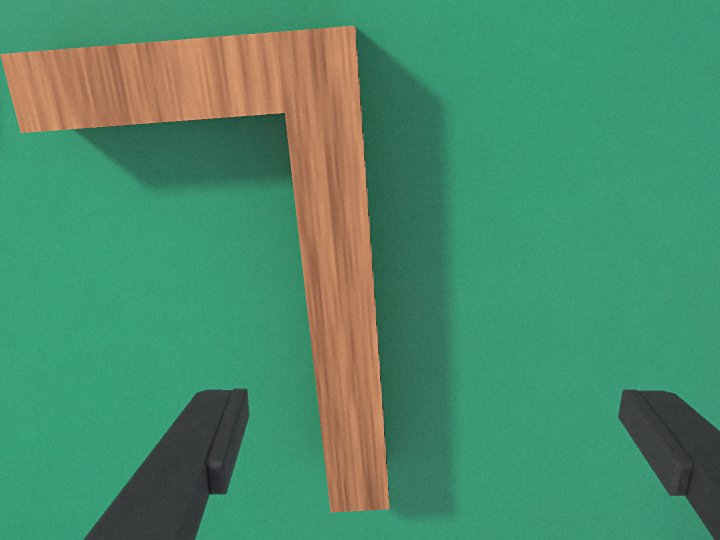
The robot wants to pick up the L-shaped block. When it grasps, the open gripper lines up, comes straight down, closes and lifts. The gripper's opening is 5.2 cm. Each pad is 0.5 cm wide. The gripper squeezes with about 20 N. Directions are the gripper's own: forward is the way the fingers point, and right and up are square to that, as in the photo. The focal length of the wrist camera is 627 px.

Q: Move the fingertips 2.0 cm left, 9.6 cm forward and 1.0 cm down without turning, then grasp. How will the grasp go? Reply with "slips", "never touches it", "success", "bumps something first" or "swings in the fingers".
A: success
